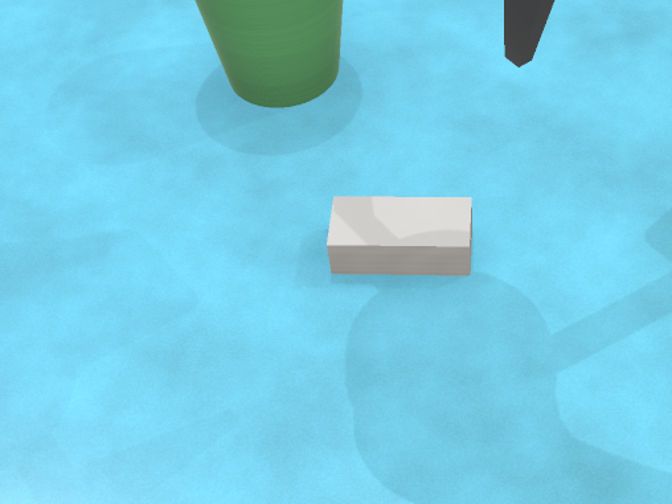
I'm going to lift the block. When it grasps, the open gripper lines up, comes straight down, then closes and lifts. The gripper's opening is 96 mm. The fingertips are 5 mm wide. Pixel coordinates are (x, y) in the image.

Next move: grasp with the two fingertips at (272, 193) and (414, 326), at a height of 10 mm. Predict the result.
It slips out as the fingers close.
